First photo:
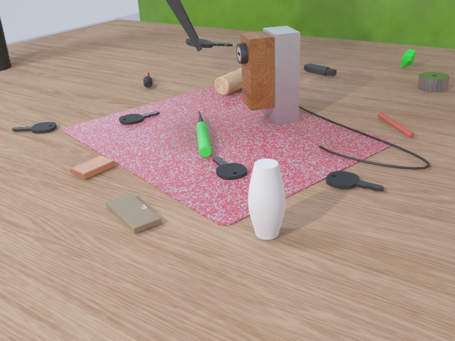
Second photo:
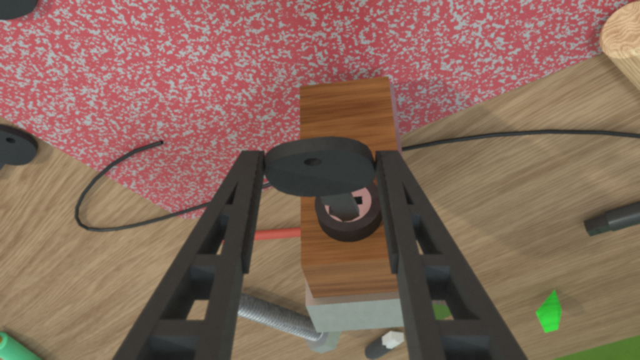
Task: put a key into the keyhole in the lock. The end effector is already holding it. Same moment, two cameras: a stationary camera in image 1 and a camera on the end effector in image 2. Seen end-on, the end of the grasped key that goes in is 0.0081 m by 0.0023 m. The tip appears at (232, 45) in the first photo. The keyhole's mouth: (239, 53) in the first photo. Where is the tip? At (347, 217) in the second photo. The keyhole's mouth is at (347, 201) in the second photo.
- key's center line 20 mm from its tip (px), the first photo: (212, 43)
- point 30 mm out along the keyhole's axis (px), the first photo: (209, 56)
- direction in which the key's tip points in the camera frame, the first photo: [0.93, -0.03, 0.36]
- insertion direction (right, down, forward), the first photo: [0.97, -0.15, 0.21]
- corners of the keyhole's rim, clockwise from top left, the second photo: (333, 198), (362, 196), (362, 204), (333, 207)
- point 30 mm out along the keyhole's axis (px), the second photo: (336, 141)
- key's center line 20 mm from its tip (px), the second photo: (332, 191)
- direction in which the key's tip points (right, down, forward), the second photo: [0.23, 0.39, 0.89]
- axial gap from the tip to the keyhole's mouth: 7 mm
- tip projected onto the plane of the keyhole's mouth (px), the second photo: (349, 228)
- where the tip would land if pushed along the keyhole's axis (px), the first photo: (238, 44)
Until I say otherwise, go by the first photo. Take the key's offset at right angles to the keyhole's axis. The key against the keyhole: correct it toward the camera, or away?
away
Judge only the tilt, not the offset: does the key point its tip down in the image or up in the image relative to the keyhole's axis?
down
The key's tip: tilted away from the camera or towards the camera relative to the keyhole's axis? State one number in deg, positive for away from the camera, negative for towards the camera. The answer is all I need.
7.5
